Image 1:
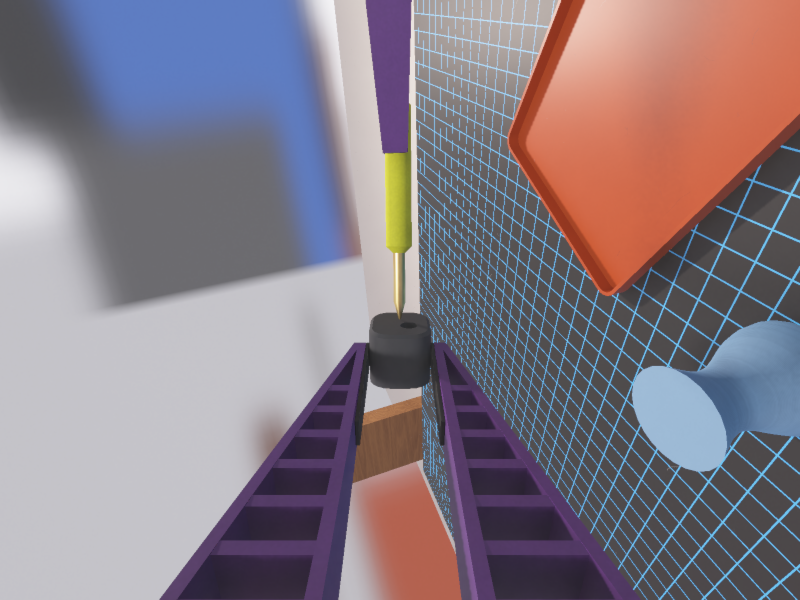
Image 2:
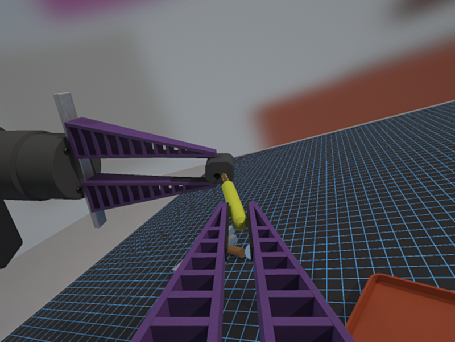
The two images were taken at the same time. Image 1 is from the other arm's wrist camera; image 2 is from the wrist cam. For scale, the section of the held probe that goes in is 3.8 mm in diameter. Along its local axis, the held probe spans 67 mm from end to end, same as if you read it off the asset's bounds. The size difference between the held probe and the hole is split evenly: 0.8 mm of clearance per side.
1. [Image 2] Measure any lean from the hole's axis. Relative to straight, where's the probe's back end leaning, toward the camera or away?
It's leaning toward the camera.
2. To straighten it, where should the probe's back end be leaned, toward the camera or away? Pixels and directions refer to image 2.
It should be leaned away from the camera.
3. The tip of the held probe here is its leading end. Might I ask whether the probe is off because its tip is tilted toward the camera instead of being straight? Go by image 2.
No
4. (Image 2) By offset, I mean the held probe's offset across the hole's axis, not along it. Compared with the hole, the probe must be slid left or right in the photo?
Left
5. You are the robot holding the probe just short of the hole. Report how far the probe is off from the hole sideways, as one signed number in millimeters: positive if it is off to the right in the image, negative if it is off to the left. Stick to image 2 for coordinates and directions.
+4 mm
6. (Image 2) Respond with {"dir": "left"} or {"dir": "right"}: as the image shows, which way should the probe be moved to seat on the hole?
{"dir": "left"}
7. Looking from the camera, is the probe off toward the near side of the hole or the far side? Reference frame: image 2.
Near side
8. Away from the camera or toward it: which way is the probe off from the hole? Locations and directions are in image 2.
toward
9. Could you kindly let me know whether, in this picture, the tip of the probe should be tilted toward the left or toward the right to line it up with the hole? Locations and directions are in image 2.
The tip should be tilted toward the right.
